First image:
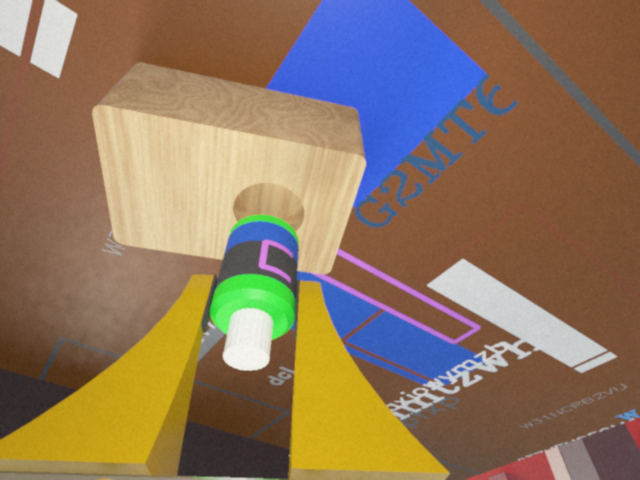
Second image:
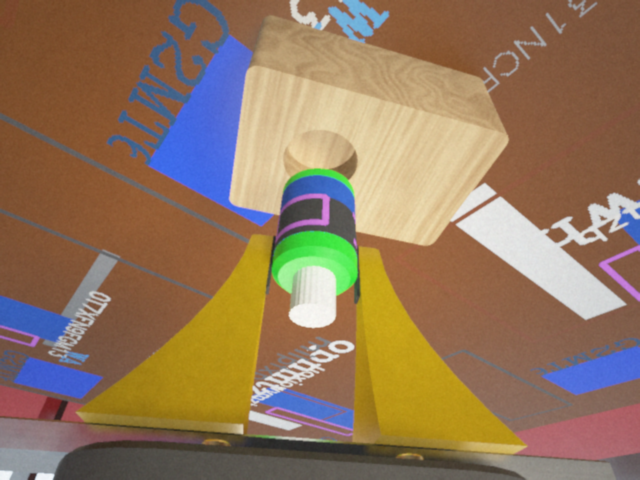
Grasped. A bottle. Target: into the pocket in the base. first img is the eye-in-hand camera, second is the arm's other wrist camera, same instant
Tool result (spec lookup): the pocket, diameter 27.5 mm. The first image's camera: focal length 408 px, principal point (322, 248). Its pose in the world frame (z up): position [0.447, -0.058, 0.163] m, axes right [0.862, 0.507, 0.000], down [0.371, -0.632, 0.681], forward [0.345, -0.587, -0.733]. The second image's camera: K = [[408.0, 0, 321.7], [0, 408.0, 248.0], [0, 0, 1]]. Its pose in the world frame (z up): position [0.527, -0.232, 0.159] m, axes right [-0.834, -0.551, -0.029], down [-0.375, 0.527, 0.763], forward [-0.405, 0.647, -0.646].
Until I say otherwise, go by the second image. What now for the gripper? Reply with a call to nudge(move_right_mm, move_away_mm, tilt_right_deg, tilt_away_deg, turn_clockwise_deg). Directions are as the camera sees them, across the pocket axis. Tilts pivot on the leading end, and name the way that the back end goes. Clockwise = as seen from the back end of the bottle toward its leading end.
nudge(0.0, -0.8, 0, 0, 0)
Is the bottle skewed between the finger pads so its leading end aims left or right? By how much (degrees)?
0°
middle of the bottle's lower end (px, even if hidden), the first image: (264, 238)
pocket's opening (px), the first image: (269, 212)
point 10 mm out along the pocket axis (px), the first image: (266, 229)
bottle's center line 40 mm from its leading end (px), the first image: (250, 331)
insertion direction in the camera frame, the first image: [0.00, -0.68, 0.73]
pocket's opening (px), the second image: (320, 162)
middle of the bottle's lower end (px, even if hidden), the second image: (318, 192)
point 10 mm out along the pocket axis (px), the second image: (319, 180)
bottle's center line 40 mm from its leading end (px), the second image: (313, 289)
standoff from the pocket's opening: 16 mm
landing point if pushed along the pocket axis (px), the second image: (320, 163)
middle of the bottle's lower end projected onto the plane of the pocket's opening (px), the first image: (268, 211)
